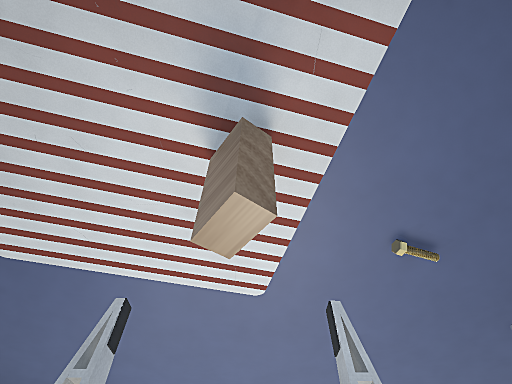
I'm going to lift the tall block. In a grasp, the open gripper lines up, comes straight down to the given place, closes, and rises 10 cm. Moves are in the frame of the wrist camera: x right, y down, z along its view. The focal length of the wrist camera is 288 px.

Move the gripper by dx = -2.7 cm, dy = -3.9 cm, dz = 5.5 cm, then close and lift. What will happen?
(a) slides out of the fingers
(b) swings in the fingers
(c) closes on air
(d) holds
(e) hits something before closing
e

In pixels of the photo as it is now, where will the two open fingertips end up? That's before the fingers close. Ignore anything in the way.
(124, 199) and (257, 201)

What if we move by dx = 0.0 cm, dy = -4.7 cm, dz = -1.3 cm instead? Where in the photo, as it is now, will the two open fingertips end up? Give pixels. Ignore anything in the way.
(113, 183) and (336, 186)
